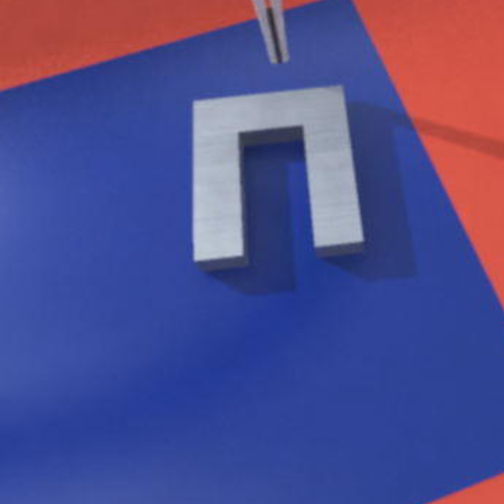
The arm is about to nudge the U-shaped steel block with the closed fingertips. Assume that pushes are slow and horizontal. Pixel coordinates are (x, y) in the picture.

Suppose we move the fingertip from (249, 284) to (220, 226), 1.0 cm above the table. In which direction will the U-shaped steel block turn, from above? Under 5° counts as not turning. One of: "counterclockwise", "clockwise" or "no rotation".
clockwise
